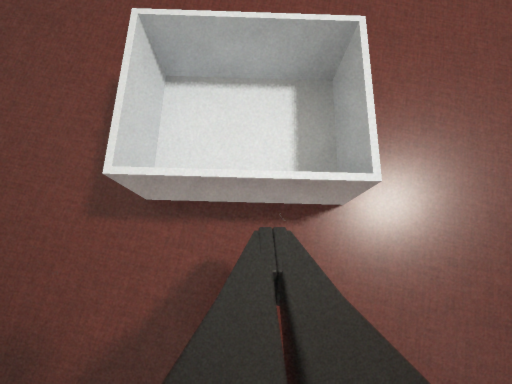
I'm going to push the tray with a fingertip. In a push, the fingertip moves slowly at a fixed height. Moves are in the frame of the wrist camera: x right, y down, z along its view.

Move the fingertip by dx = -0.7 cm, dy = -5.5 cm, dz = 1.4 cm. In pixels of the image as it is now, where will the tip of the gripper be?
[257, 138]

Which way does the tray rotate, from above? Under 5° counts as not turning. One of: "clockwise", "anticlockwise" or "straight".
straight

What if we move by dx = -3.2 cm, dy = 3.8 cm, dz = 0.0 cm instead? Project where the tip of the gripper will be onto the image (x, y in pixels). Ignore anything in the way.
[206, 318]

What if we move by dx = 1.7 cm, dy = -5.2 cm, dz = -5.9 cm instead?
[345, 94]
